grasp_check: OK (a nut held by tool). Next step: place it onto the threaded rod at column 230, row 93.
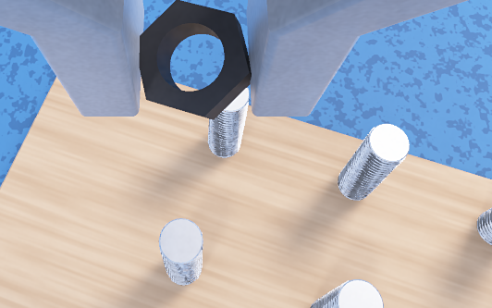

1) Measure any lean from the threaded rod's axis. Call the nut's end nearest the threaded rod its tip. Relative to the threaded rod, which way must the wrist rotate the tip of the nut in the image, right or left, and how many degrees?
Left, 9.6 degrees
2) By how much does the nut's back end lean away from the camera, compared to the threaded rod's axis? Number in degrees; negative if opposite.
-19.6
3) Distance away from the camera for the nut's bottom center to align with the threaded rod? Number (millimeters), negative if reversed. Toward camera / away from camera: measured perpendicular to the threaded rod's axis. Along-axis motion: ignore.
+16.9
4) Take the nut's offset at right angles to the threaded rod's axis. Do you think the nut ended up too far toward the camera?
Yes
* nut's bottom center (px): (200, 65)
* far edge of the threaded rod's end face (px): (231, 76)
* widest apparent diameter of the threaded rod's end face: 39 px
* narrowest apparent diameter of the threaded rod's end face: 35 px
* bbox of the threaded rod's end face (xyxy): [211, 76, 249, 111]
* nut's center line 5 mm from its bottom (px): (194, 60)
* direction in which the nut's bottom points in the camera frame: [0.20, 0.19, 0.96]
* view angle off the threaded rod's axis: 24.7 degrees
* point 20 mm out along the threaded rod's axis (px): (235, 55)
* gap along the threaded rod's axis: 46.9 mm
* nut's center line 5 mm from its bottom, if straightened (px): (201, 50)
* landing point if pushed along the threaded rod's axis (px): (199, 156)
